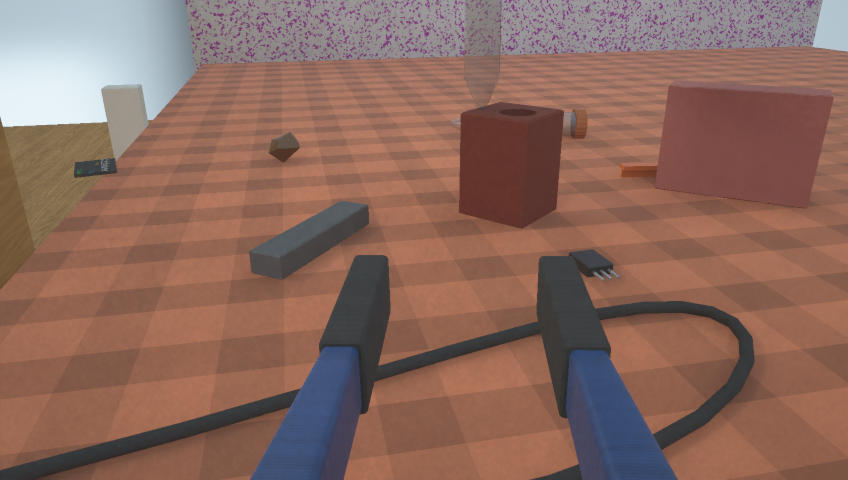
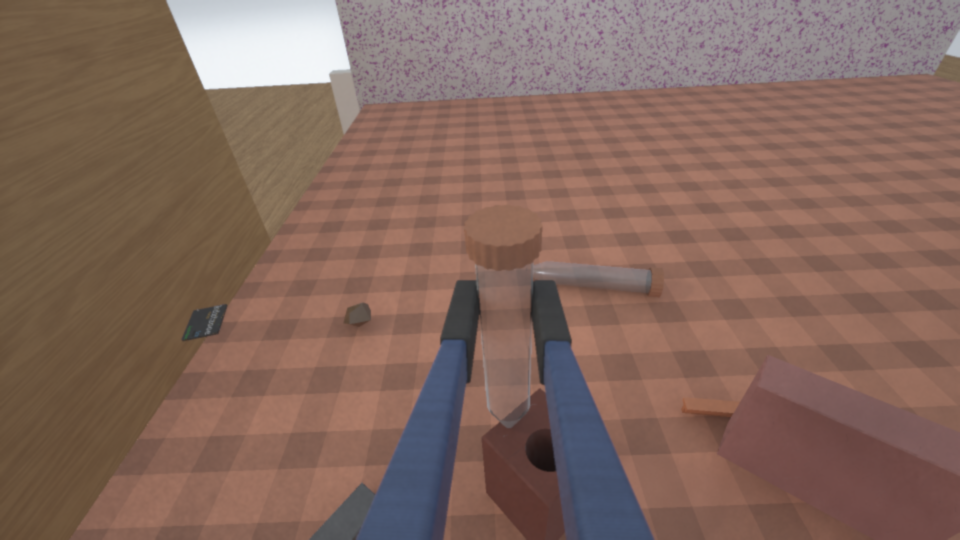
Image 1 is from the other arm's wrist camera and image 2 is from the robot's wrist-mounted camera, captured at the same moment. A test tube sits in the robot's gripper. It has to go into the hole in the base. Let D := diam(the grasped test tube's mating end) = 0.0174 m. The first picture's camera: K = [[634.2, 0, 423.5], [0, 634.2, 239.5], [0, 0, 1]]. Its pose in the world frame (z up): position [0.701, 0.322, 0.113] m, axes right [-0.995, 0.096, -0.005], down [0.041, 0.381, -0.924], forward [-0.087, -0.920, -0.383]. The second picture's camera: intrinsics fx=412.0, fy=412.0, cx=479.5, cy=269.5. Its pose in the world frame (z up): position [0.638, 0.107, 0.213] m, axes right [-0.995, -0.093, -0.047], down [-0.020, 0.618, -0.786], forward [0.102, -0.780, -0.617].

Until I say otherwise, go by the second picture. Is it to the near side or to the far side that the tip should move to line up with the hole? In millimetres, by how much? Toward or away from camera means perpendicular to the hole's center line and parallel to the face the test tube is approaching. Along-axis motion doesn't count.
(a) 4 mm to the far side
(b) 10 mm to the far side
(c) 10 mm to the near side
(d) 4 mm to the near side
c

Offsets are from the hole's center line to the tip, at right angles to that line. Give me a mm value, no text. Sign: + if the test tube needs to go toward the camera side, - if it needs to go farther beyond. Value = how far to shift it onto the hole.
10

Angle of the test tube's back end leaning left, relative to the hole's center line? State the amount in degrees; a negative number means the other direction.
1

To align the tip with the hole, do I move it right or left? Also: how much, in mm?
16 mm right

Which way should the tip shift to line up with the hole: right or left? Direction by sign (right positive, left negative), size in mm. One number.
16
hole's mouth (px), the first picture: (517, 112)
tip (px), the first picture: (481, 108)
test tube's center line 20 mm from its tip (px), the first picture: (482, 67)
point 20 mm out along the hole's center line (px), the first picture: (519, 70)
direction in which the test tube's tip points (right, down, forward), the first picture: [0.02, 0.92, 0.39]
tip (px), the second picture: (508, 423)
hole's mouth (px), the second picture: (547, 449)
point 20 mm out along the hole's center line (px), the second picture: (550, 421)
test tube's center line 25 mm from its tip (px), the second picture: (507, 387)
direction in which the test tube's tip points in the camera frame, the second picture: [0.06, 0.79, 0.62]
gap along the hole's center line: 0 mm
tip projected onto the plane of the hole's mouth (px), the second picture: (508, 423)
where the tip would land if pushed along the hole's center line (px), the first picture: (481, 109)
